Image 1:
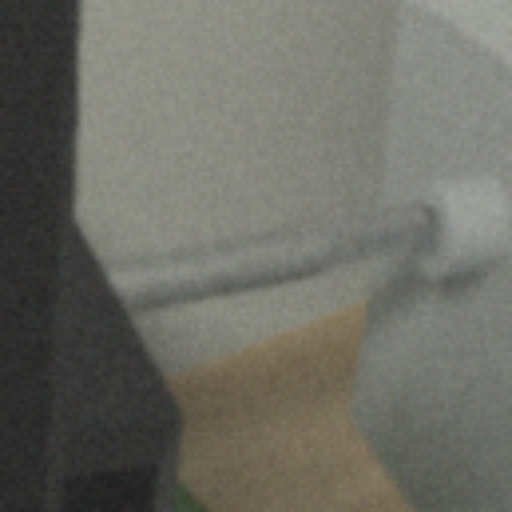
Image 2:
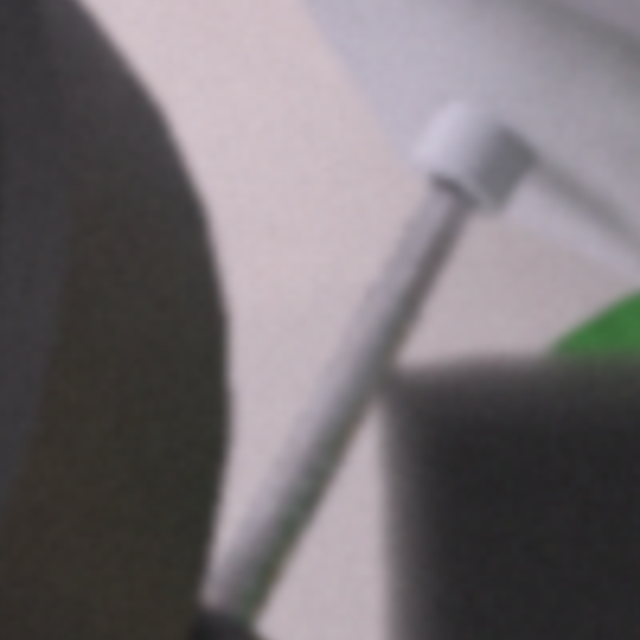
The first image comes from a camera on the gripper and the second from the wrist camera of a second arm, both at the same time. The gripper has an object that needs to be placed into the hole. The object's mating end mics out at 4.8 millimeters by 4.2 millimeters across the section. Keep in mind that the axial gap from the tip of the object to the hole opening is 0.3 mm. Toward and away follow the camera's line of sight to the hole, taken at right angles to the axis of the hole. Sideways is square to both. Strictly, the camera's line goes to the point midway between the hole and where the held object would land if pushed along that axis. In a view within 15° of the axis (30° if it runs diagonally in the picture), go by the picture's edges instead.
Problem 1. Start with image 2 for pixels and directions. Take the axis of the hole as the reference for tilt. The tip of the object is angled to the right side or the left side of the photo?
It is angled to the left side.
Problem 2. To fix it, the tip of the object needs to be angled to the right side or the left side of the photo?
It needs to be angled to the right side.
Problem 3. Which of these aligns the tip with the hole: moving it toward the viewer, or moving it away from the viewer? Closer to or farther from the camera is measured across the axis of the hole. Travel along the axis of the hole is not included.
toward
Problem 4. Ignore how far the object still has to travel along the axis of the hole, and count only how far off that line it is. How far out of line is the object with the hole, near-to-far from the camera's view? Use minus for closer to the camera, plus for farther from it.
+1.2 mm
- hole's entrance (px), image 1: [430, 231]
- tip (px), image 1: [422, 222]
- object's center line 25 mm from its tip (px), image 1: [156, 280]
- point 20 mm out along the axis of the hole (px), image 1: [220, 265]
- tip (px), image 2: [452, 196]
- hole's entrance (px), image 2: [454, 189]
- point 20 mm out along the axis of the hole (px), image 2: [324, 394]
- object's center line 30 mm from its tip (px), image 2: [280, 517]
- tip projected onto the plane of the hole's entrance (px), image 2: [454, 193]
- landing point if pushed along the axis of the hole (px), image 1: [425, 222]
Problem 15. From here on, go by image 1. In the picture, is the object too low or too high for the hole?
It's too high in the picture.
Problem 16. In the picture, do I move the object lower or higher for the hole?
Move it lower in the picture.
